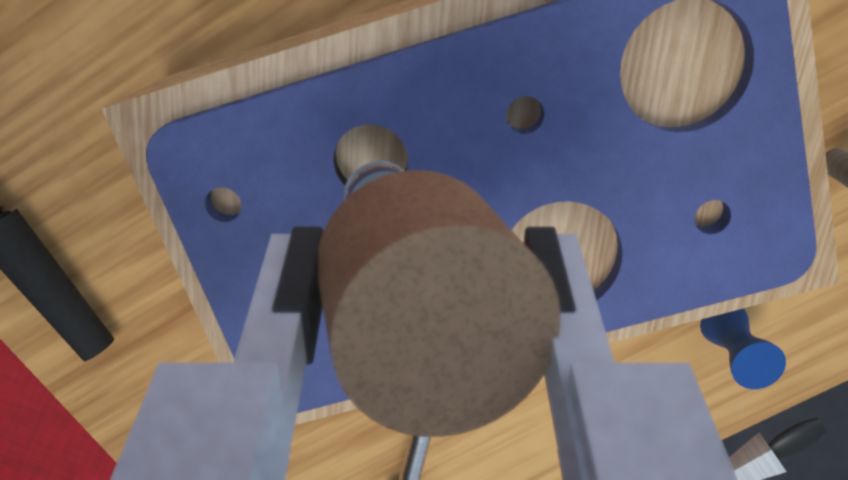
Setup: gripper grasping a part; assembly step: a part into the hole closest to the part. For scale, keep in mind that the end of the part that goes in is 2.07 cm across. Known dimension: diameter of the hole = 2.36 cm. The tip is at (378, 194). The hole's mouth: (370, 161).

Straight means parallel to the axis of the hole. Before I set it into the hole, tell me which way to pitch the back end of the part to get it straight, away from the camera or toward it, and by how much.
Away from the camera by 3°
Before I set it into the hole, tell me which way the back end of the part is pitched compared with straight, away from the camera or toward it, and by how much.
Toward the camera by 3°
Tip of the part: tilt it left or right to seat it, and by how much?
Right by 11°
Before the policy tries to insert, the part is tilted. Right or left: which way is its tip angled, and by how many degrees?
Left, 11 degrees
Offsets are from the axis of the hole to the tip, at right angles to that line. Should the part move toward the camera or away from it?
toward
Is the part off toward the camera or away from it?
away
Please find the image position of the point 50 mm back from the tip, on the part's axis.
(410, 257)
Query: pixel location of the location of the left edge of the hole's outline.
(334, 152)
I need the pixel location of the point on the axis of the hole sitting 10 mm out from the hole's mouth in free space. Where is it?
(368, 169)
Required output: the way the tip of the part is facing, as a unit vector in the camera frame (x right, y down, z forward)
[-0.20, -0.35, 0.92]
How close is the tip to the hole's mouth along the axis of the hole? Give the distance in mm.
21.7 mm
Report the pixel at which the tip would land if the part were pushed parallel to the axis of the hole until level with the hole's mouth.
(382, 173)
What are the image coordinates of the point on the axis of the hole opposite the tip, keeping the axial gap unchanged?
(365, 180)
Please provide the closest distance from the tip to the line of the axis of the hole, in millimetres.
5.5 mm
